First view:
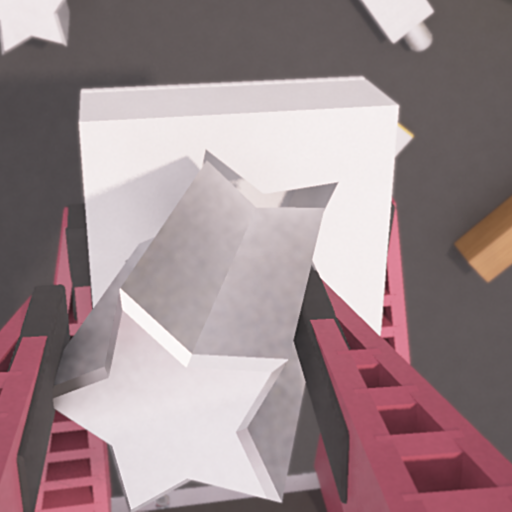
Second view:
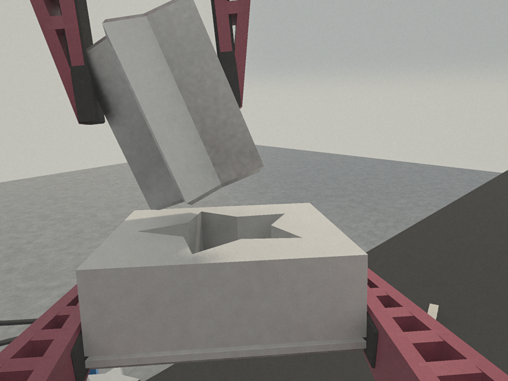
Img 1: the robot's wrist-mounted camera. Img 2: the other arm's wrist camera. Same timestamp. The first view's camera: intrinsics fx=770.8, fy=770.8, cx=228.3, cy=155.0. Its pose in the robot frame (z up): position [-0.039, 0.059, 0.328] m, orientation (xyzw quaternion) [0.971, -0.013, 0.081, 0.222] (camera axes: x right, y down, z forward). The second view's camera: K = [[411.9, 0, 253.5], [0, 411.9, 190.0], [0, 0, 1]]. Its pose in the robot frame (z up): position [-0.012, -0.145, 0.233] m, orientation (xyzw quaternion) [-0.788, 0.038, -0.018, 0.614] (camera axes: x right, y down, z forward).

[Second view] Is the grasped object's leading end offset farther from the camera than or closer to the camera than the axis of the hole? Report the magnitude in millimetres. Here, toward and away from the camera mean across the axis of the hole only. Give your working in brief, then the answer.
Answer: The second view: leading end at (212, 186), hole at (224, 227)
The first view: leading end at (238, 252), hole at (243, 252)
Let g be the gap along the axis, d the offset away from the second view's camera, and s the offset to the right in the second view
s ≈ -2.9 mm
In the second view it looks 12.3 mm out along the axis: 0.97 g + 0.25 d = 12.3
In the first view it looks -0.3 mm out along the axis: 0.5 g - 0.82 d + 0.27 s = -0.3
Solving: g = 11.1 mm, d = 6.2 mm
So: Farther, 6.2 mm

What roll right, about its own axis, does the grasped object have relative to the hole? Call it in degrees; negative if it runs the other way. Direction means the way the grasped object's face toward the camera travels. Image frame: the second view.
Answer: -1

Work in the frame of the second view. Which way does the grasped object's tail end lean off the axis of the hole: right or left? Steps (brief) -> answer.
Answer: Leading end at (212, 186)
30 mm back along its center line: (170, 93)
If it were straight, that would be at (208, 85)
The difference has a component of 38.3 px left
At about 3.47 px/mm, that's 38.3 / 3.47 = 11.0 mm
Its tail end leans asin(11.0 / 30) = 22° that way, so its leading end points right
So: Left
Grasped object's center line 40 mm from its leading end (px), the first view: (184, 376)
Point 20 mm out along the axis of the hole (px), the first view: (262, 301)
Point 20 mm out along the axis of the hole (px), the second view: (221, 159)
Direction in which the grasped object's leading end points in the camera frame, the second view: [0.39, 0.90, 0.17]
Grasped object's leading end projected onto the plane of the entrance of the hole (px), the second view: (214, 222)
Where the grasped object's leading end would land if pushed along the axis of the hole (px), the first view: (229, 227)

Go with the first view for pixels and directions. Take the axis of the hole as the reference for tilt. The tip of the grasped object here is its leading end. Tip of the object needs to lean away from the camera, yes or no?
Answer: No

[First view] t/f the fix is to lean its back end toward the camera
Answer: false
